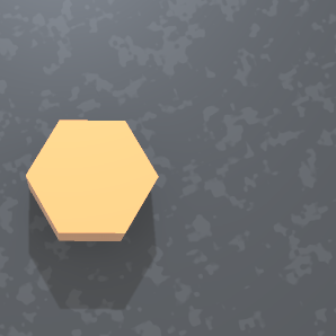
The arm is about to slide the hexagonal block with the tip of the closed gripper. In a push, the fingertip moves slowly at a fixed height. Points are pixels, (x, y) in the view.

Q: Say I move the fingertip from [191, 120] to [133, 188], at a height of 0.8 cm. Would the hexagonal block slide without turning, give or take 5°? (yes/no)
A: no
